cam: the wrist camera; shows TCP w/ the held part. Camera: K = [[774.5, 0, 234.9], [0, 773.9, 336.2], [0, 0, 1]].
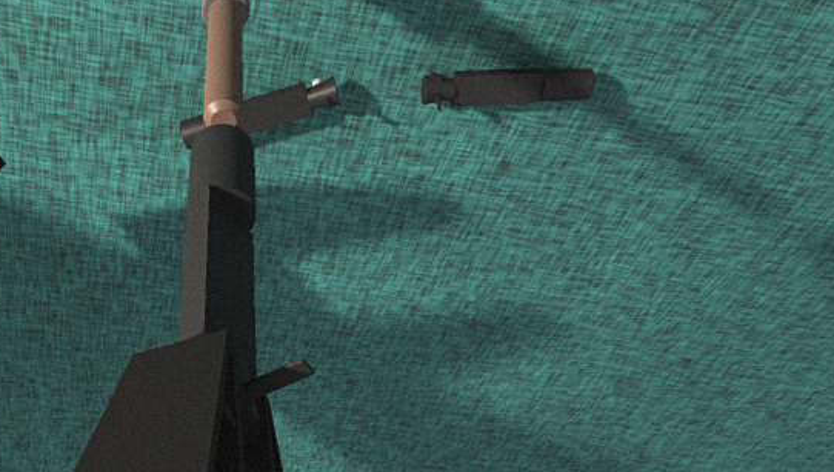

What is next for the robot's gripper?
It's lined up and straight, so push it straight on.
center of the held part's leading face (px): [222, 151]
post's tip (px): [223, 121]
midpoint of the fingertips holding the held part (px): [203, 378]
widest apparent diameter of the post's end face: 26 px
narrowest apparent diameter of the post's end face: 23 px
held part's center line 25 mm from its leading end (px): [221, 224]
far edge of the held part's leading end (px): [222, 177]
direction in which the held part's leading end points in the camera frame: [0.00, -0.73, 0.68]
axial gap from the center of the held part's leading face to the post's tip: 12 mm
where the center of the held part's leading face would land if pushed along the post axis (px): [223, 121]
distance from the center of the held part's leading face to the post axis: 0 mm
